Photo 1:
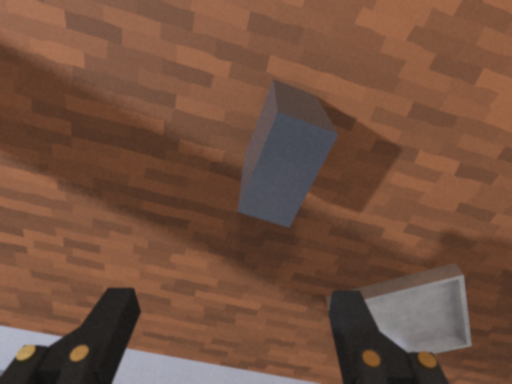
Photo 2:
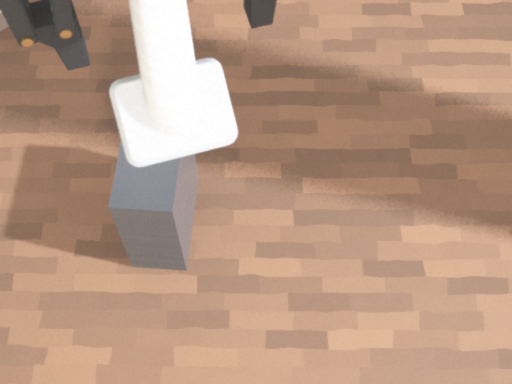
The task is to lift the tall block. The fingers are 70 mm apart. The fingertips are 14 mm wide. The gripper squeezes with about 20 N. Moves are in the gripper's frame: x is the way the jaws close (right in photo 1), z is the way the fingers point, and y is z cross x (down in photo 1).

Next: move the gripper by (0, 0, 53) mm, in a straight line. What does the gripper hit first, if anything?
Nothing
